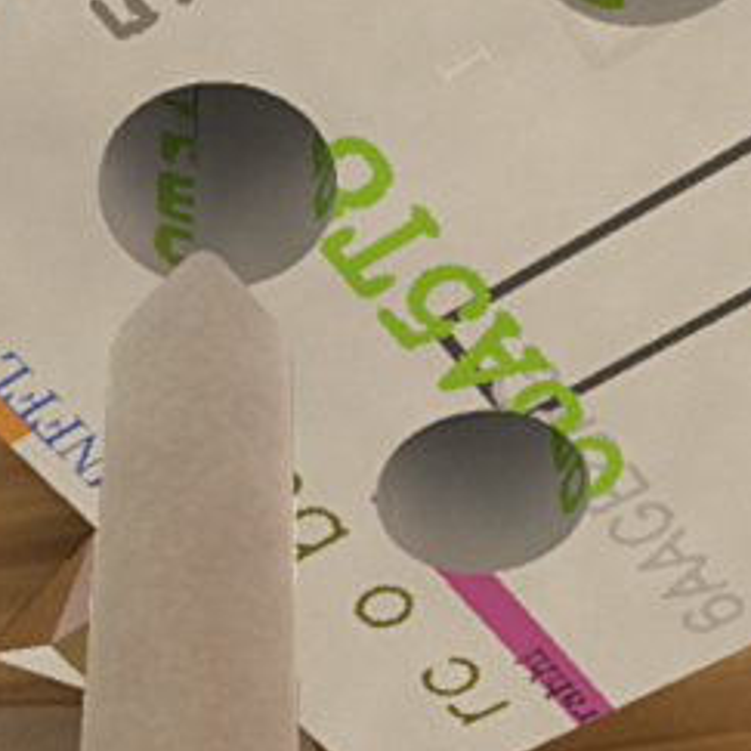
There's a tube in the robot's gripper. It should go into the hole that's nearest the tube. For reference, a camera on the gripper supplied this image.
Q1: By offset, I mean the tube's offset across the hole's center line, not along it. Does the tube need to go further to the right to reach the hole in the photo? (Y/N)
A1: Y

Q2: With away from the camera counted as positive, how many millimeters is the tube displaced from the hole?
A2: 4 mm

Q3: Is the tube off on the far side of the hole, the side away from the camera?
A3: Yes

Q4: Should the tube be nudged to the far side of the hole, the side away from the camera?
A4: No
